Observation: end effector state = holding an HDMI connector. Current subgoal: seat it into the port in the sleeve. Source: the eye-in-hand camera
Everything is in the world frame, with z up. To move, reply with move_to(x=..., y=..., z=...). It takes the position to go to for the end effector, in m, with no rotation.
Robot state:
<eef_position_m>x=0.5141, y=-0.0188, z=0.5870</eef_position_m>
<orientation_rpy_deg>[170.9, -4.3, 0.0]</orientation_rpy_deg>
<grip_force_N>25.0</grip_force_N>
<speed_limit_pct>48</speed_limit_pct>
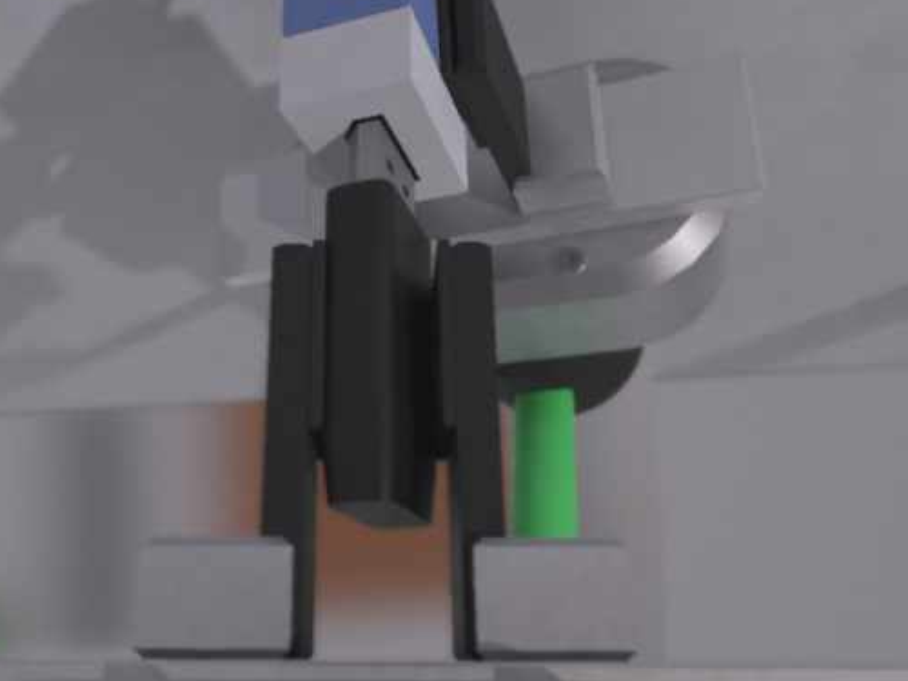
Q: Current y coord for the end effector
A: -0.0188
